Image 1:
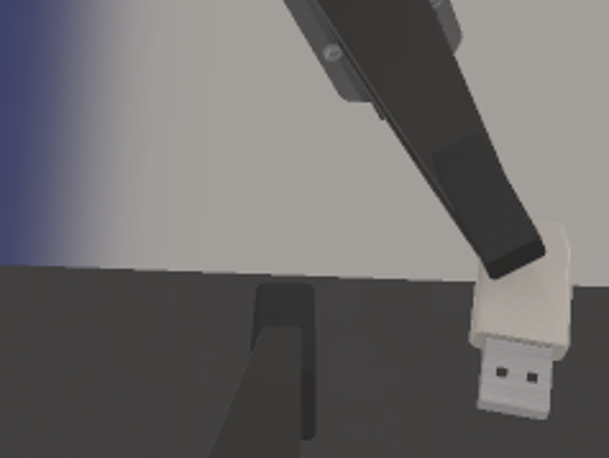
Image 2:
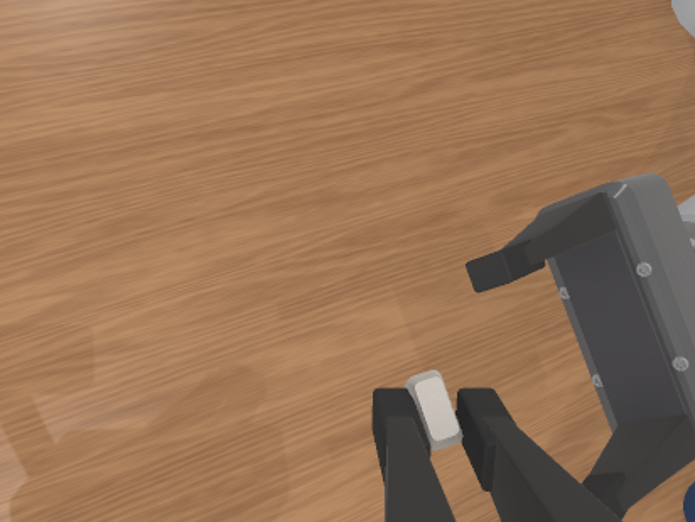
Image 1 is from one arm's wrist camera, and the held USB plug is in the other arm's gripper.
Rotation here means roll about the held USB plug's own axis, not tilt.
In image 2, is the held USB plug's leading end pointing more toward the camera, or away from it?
Away
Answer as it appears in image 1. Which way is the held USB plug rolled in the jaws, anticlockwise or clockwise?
Clockwise
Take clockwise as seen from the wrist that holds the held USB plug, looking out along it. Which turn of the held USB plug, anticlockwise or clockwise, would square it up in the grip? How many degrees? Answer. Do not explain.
Clockwise, 17 degrees
